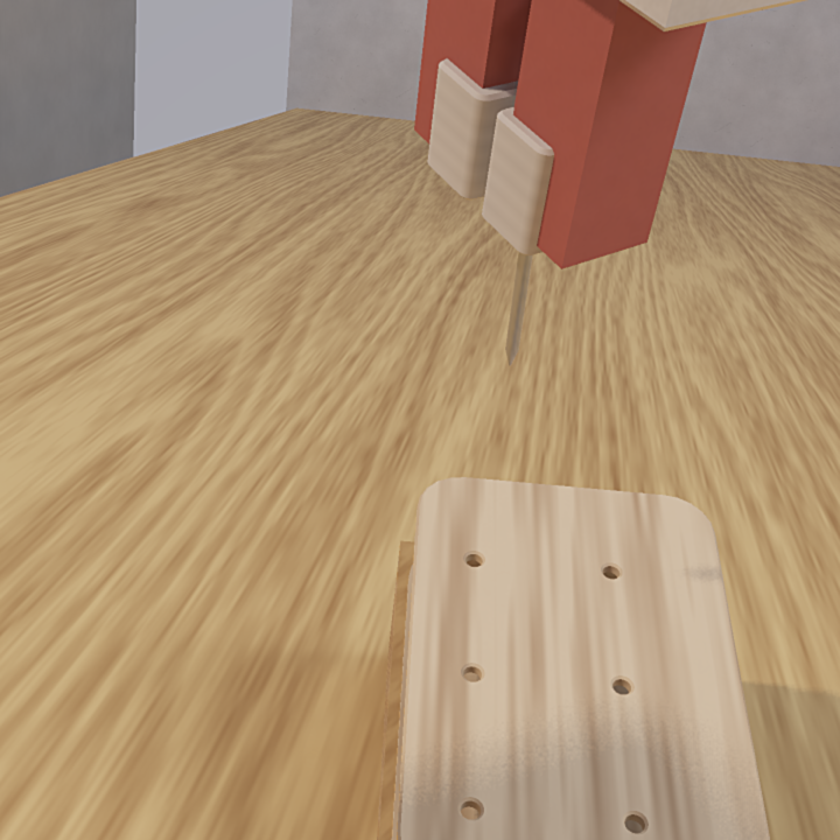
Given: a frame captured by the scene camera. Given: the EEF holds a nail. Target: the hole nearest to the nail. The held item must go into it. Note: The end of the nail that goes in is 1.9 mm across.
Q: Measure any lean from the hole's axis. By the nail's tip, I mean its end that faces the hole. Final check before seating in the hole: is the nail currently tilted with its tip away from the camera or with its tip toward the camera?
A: It is tilted with its tip 2° toward the camera.
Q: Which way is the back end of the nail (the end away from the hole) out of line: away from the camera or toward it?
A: Away from the camera
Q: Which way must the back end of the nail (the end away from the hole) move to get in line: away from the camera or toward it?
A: Toward it
